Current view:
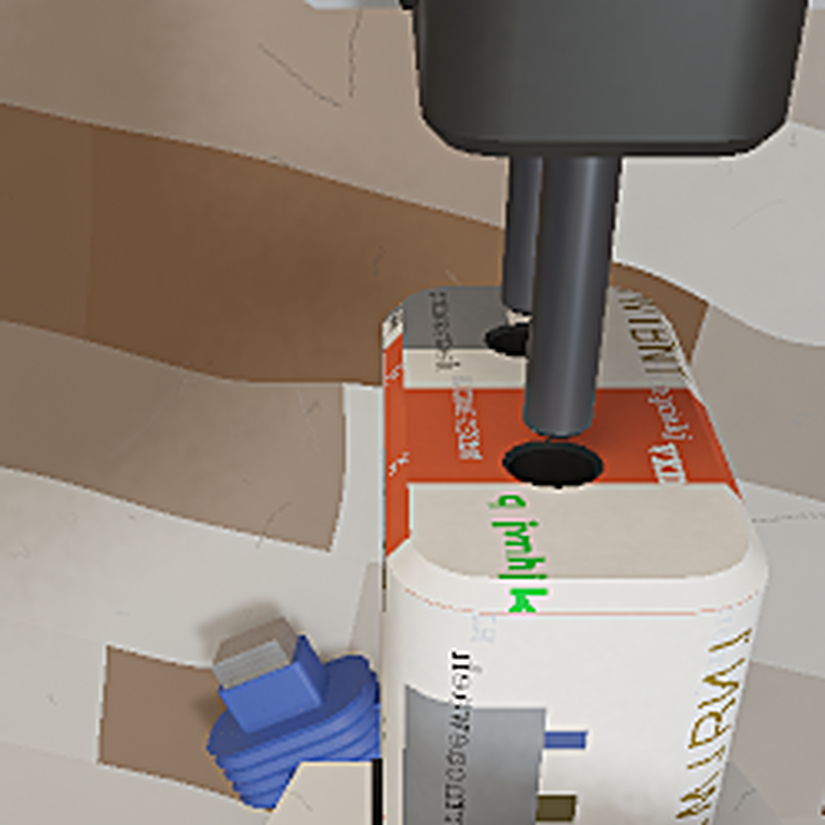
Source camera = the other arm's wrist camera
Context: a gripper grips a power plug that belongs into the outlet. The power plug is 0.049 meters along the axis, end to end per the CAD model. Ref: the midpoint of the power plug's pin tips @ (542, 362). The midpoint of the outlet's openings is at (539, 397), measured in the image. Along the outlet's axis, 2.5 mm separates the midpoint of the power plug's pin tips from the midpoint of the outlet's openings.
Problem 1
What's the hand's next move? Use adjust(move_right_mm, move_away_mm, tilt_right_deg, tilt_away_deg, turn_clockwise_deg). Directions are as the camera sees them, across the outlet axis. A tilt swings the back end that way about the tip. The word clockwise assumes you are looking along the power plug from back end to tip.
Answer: adjust(0.0, 0.0, 0, 0, 0)
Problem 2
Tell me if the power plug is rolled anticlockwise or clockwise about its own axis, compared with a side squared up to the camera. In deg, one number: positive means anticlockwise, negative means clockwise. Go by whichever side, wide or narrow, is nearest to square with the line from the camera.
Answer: 7
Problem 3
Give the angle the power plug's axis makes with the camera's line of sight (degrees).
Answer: 66°
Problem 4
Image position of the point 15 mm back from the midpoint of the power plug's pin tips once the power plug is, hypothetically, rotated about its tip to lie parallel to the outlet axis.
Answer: (563, 121)
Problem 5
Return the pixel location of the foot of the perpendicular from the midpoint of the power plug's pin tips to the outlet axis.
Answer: (542, 362)
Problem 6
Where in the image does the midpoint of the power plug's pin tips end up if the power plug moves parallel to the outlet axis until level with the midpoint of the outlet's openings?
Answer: (539, 397)
